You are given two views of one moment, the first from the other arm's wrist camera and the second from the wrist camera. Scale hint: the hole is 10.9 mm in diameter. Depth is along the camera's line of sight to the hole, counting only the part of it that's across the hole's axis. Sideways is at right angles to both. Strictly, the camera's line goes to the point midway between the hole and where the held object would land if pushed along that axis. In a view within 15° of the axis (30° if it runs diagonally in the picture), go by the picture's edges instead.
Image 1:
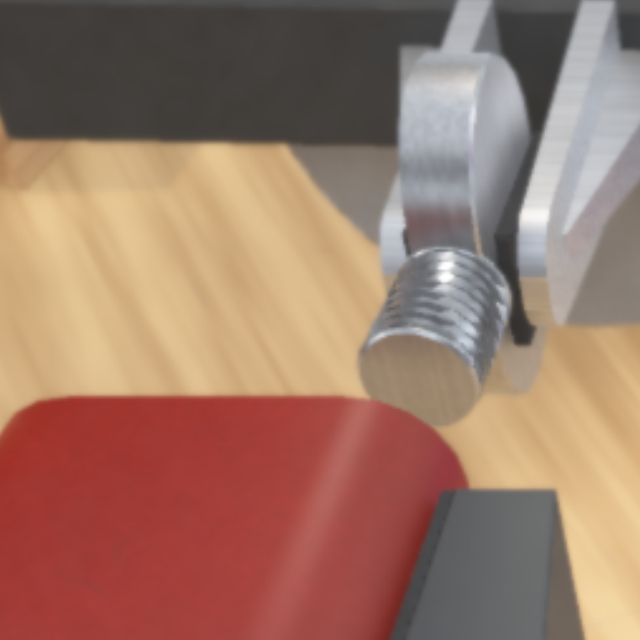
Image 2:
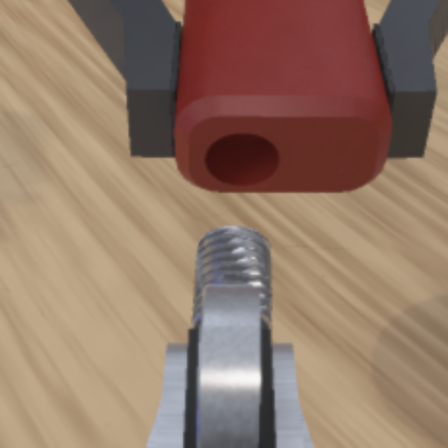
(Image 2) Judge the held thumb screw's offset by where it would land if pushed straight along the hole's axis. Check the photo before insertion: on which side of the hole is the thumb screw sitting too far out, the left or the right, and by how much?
The left, 1.3 mm
